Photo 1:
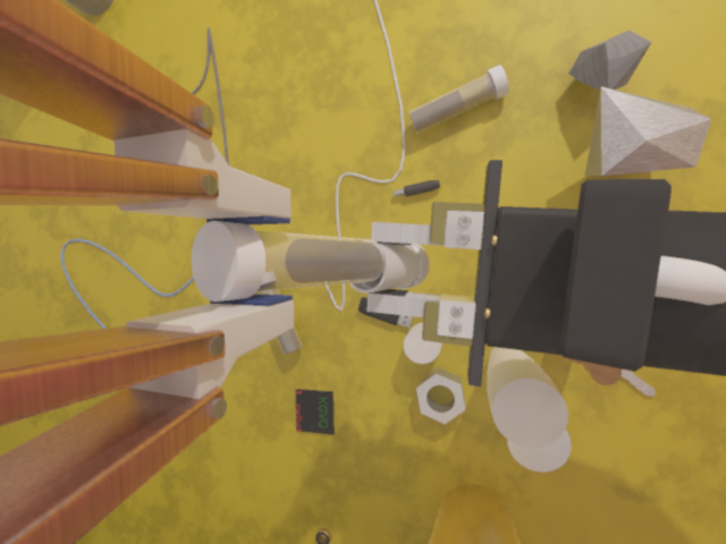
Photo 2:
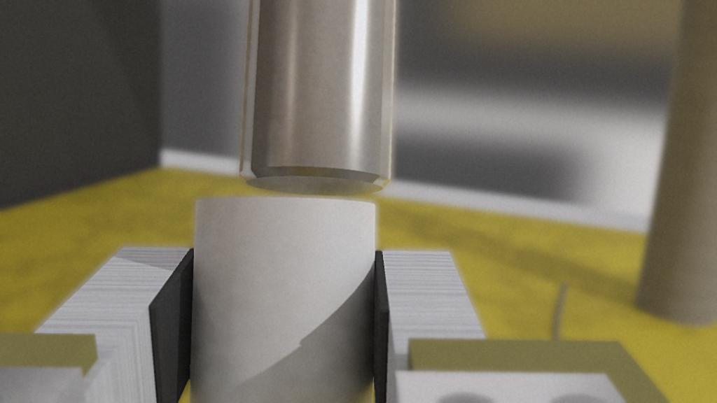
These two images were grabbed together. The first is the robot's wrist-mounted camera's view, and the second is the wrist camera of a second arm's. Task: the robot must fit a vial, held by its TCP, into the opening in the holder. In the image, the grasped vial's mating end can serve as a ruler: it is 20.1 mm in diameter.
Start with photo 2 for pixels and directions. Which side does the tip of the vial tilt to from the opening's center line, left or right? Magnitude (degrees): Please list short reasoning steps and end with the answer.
Tip at [315, 186]
20 mm back along its center line: [321, 41]
If it were straight, that would be at [317, 38]
The difference has a component of 3.7 px right
At about 7.41 px/mm, that's 3.7 / 7.41 = 0.5 mm
Its back end leans asin(0.5 / 20) = 1° that way, so its tip points left
Answer: left, 1°

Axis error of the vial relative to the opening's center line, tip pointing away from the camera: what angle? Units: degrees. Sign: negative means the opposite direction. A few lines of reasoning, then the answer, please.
Tip at [315, 186]
20 mm back along its center line: [321, 41]
If it were straight, that would be at [317, 38]
The difference has a component of 2.1 px away from the camera
At about 2.45 px/mm, that's 2.1 / 2.45 = 0.9 mm
Its back end leans asin(0.9 / 20) = 3° that way, so its tip points toward the camera
Answer: -3

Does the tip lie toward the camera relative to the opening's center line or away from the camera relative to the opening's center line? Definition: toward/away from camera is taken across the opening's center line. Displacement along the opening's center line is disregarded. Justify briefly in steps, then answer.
Photo 2: tip at [315, 186], opening at [287, 203]
Photo 1: tip at [369, 260], opening at [364, 268]
Let g be the gap along the axis, d the offset away from photo 2's camera, and s the offset to the right in photo 2
s ≈ 3.7 mm
In photo 2 it looks 2.3 mm out along the axis: 1.0 g - 0.06 d = 2.3
In photo 1 it looks -2.3 mm out along the axis: 0.55 g + 0.83 d - 0.07 s = -2.3
Solving: g = 2.1 mm, d = -3.8 mm
Answer: toward

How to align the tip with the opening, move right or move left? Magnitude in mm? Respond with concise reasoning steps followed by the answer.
Tip at [315, 186], opening at [287, 203]
Gap along the axis ≈ 2.0 mm
Pushed straight in, it lands at [314, 202]
Its miss has a component of 27.6 px right
Scale that way ≈ 7.44 px/mm
Offset = 27.6 / 7.44 = 3.7 mm
Answer: left, 3.7 mm
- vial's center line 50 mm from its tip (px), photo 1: [291, 261]
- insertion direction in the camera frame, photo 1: [0.55, -0.05, 0.83]
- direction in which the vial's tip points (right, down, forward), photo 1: [0.59, -0.03, 0.81]
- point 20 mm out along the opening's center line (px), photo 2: [290, 60]
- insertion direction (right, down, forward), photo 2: [-0.01, 1.00, -0.07]
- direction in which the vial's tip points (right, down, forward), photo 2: [-0.04, 0.99, -0.11]
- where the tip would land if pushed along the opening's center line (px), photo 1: [371, 260]
